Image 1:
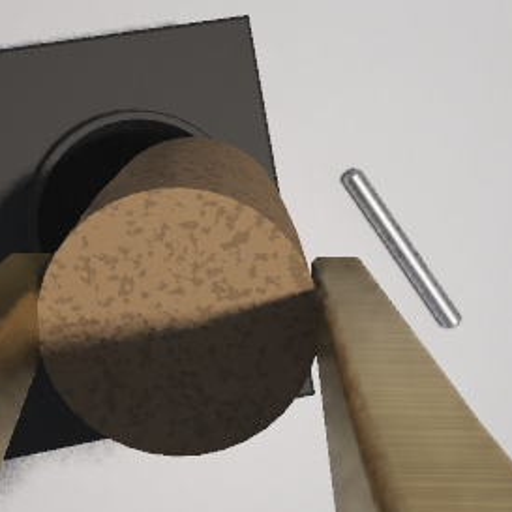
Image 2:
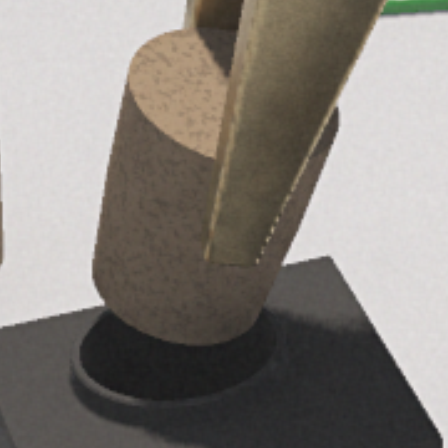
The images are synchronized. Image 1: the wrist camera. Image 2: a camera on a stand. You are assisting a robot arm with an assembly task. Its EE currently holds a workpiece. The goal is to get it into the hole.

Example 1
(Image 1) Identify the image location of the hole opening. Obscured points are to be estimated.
[139, 219]

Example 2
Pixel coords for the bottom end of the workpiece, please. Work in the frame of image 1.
[193, 226]

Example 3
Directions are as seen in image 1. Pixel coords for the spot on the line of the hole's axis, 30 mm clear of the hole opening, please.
[159, 215]

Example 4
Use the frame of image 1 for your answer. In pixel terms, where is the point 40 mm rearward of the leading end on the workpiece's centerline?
[178, 320]

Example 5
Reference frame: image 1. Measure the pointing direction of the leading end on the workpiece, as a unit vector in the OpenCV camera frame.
[0.01, -0.17, 0.98]

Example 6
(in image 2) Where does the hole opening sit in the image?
[178, 345]

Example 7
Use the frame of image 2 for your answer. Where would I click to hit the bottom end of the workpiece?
[176, 285]

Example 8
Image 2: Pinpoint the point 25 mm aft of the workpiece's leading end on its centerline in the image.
[211, 173]

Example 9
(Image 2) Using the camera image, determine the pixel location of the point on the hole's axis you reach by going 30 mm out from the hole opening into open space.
[160, 192]

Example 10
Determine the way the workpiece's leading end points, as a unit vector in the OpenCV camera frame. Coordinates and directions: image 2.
[-0.28, 0.68, 0.67]

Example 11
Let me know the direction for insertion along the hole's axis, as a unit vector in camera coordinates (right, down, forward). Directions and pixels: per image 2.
[0.05, 0.80, 0.60]

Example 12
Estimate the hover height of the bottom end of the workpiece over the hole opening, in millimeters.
6.9 mm

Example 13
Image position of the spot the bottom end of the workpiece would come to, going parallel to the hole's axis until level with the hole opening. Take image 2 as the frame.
[180, 319]

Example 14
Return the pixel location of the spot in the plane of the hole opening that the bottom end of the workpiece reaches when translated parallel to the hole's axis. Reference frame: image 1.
[188, 226]

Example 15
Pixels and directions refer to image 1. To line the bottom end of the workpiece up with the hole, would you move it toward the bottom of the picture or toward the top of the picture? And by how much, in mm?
up, 1.2 mm

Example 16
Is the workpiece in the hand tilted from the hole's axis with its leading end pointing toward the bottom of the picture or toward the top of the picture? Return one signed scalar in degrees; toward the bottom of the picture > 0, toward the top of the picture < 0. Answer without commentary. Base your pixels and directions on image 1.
-18

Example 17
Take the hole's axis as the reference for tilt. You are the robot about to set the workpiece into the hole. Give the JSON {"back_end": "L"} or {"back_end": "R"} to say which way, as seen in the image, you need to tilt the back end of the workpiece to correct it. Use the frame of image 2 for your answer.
{"back_end": "L"}

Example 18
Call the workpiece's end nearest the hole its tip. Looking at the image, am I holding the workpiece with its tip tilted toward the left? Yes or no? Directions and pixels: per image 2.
Yes
